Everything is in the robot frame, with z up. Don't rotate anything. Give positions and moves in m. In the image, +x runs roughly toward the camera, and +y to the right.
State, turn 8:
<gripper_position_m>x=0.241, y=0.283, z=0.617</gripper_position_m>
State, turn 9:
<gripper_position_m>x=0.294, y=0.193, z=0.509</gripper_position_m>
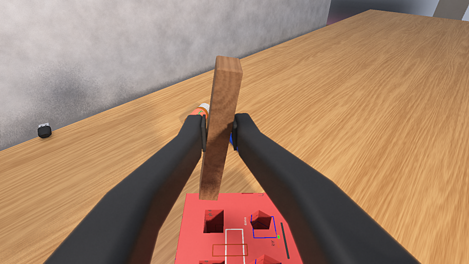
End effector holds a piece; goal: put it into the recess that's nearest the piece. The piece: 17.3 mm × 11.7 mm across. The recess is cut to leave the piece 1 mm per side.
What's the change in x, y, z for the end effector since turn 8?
x=0.053, y=-0.090, z=-0.108
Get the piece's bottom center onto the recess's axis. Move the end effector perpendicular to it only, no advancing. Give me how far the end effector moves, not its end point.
x=0.004, y=0.003, z=0.000
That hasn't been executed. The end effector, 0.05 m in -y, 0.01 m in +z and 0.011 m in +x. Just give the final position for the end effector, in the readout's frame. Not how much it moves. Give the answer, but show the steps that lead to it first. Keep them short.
Now at x=0.294, y=0.193, z=0.509
Move by x=0.011, y=-0.050, z=0.010
x: 0.294 + 0.011 = 0.305
y: 0.193 - 0.050 = 0.143
z: 0.509 + 0.010 = 0.519
So: x=0.305, y=0.143, z=0.519
